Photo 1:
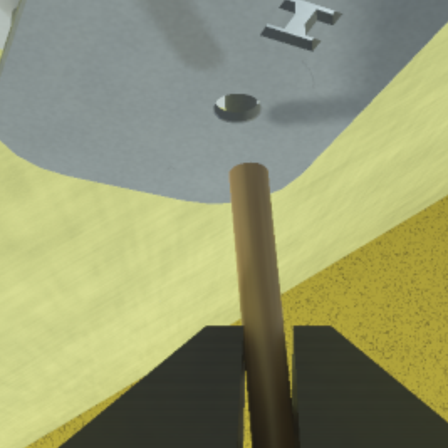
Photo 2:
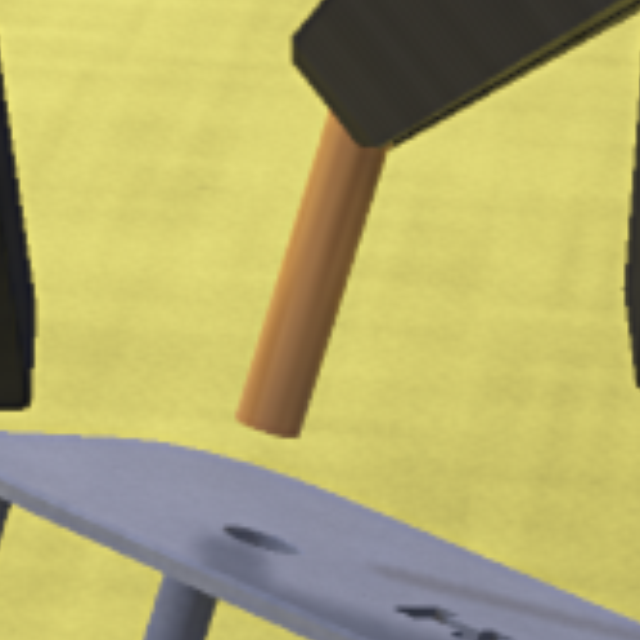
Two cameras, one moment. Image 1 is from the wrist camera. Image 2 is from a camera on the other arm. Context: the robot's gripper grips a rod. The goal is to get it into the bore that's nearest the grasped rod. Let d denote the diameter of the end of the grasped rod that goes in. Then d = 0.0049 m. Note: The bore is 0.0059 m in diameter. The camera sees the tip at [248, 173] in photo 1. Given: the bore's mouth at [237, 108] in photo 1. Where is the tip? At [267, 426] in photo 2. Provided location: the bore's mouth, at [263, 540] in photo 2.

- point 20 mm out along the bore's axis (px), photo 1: [241, 251]
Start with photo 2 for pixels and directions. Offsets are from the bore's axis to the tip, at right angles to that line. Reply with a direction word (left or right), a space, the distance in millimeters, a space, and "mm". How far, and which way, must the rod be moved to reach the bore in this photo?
right 2 mm
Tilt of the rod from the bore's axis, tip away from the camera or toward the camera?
away
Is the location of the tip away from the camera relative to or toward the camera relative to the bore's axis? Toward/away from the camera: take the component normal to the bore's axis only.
toward
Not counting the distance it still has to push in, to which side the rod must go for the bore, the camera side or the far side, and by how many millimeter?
To the far side, 1 mm.
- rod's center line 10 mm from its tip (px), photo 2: [308, 294]
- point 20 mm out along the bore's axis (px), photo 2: [346, 275]
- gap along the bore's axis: 8 mm
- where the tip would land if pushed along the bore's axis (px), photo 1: [246, 118]
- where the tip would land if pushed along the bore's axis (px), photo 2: [233, 533]
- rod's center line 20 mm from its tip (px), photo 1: [262, 321]
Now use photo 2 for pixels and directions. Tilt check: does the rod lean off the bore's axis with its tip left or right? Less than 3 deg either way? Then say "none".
none
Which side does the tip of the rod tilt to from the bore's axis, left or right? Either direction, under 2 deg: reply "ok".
ok
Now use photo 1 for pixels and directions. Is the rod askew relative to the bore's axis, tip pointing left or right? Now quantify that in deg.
left, 3 deg
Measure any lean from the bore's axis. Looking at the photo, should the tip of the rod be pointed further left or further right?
It should be pointed further right.
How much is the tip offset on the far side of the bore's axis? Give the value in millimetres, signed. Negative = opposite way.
2
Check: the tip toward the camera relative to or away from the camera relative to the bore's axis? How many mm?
away, 2 mm
